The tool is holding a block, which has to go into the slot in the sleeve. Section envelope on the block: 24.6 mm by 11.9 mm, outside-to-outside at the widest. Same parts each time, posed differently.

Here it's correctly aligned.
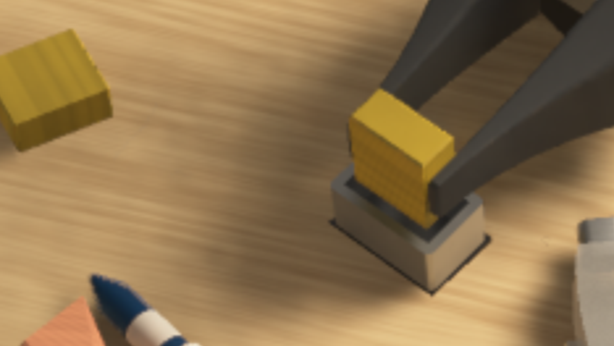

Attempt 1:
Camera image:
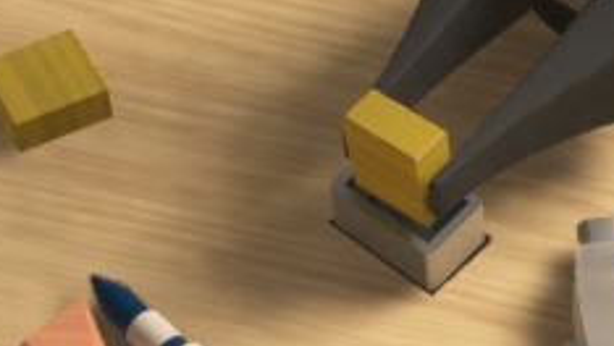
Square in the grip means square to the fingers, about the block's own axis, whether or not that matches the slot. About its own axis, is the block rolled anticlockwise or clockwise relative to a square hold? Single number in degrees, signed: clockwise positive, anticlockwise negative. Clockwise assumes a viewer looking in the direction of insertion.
0
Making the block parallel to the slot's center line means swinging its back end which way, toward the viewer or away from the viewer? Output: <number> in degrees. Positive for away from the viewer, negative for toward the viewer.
-3
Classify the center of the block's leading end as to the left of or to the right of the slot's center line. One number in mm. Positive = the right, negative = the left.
0.1
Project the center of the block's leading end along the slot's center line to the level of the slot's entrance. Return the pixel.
[407, 194]

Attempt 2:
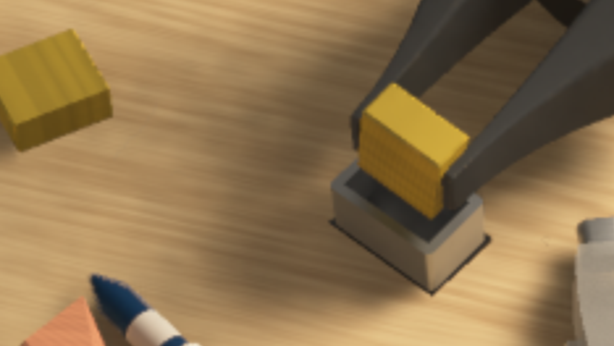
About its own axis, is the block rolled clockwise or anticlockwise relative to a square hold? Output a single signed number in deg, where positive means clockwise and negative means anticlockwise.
0
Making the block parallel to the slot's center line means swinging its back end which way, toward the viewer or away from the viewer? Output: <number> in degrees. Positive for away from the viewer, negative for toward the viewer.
7
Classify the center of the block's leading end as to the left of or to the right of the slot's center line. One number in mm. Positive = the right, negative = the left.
0.8
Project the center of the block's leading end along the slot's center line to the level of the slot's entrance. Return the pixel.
[409, 184]

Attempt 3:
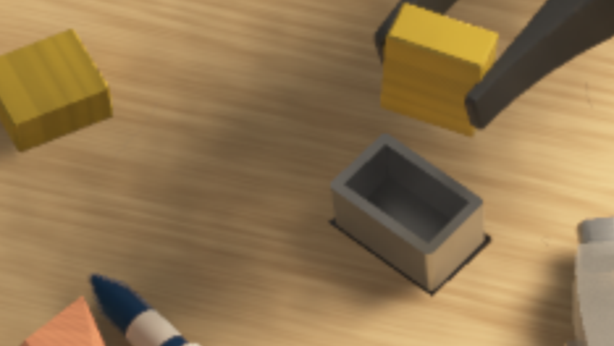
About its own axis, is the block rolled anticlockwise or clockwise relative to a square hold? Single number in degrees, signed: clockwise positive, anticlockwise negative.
-21
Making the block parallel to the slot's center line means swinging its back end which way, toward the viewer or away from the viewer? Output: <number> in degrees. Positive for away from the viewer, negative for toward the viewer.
-1
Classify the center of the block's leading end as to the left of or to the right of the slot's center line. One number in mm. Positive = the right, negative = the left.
8.7
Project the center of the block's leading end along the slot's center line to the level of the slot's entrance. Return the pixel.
[439, 180]
